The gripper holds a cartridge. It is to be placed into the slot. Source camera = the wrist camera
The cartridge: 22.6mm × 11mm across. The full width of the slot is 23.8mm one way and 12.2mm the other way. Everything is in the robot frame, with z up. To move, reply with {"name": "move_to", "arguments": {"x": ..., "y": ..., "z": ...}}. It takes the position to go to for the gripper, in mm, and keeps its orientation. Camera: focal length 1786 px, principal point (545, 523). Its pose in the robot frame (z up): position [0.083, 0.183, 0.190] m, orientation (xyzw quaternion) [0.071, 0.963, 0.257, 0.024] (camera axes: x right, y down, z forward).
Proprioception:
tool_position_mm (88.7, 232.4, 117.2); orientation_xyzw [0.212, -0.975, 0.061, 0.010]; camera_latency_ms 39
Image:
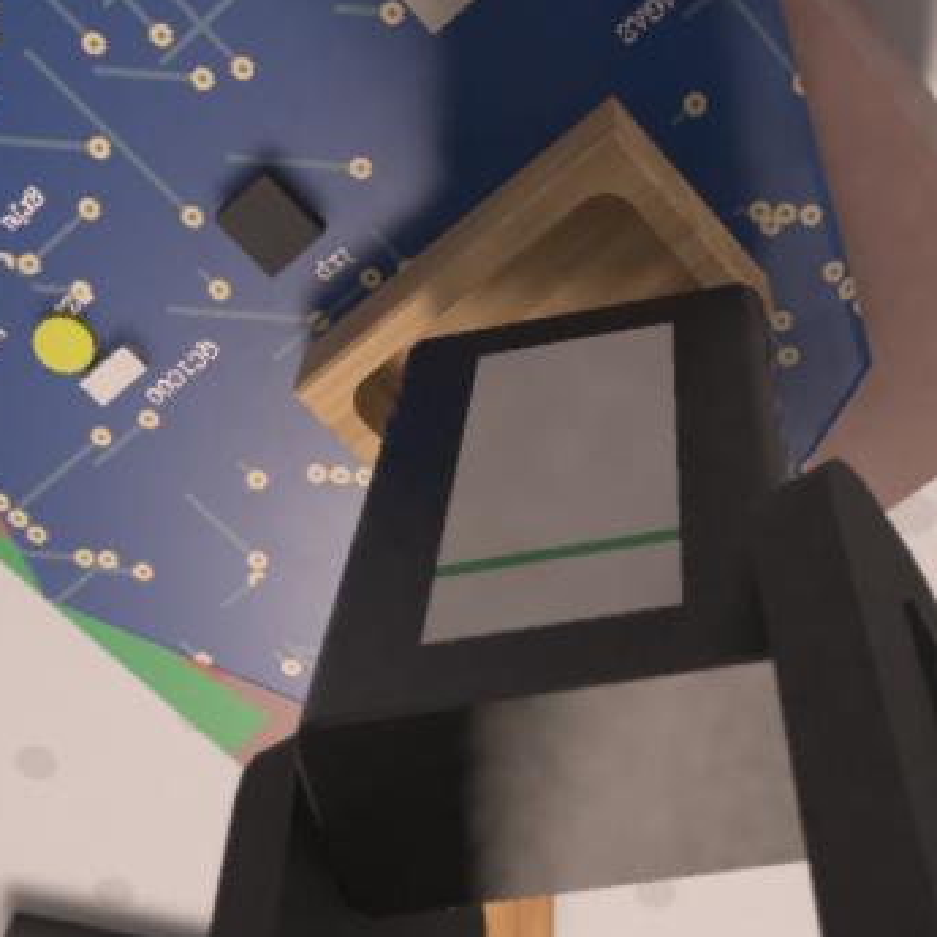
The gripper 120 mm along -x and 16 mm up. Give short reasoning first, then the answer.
Now at (88.7, 232.4, 117.2)
Move by (-120.0, 0.0, 16.0)
x: 88.7 - 120.0 = -31.3
y: 232.4 + 0.0 = 232.4
z: 117.2 + 16.0 = 133.2
Answer: {"name": "move_to", "arguments": {"x": -31.3, "y": 232.4, "z": 133.2}}

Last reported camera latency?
39 ms
